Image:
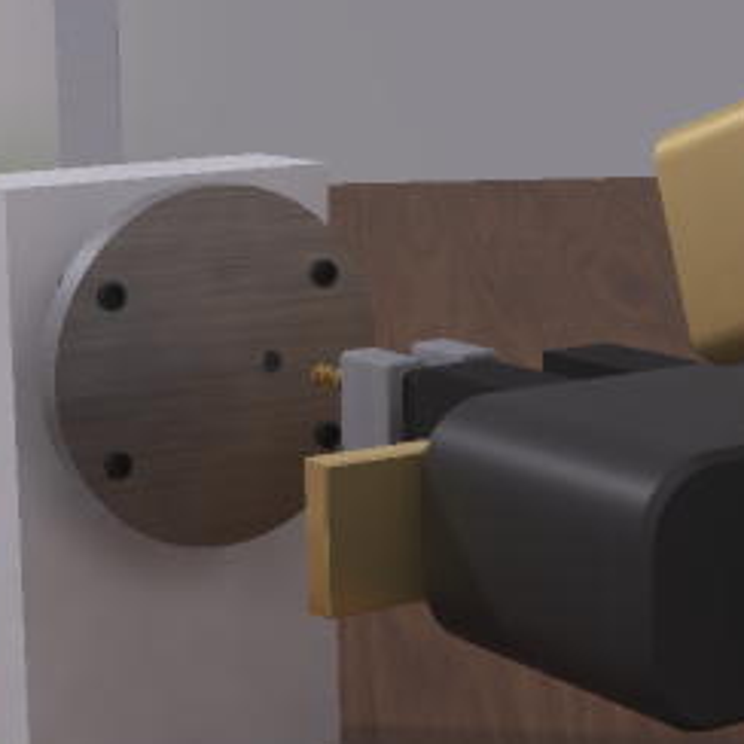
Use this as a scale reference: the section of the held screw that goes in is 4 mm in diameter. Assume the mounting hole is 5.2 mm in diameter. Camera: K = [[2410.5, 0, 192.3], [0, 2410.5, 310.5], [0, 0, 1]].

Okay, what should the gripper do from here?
It's lined up and straight, so slide it straight in.
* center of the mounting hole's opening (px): [271, 362]
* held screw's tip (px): [319, 374]
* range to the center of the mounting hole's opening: 50.3 cm
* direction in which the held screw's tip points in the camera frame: [-0.47, -0.12, 0.87]
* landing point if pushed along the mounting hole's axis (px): [269, 360]
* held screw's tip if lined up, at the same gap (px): [321, 376]
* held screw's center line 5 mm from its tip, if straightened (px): [332, 377]
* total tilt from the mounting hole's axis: 0°
